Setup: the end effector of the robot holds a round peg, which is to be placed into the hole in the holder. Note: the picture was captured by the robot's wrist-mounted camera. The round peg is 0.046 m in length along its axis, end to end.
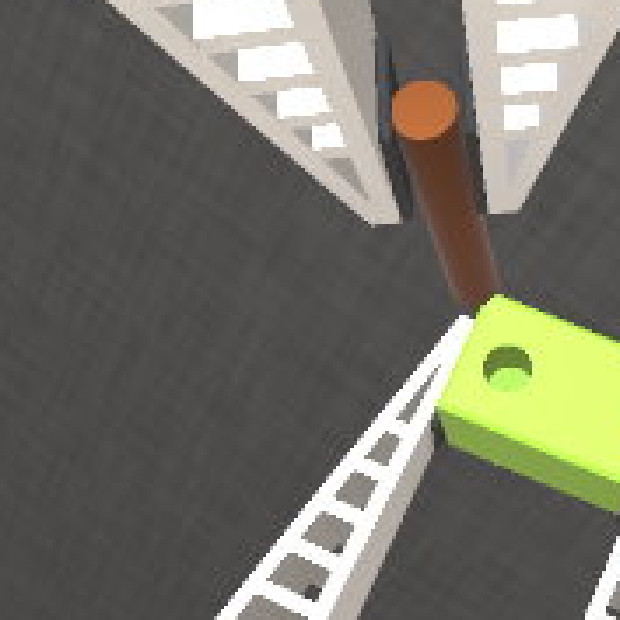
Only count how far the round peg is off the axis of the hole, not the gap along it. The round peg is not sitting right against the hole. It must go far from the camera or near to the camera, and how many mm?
Near to the camera, by 4.2 mm.
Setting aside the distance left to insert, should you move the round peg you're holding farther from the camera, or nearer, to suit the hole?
Nearer
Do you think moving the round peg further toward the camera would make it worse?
No
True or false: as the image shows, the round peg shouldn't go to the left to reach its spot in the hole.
True
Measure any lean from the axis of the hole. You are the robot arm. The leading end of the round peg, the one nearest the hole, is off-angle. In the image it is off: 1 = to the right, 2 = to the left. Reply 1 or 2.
1
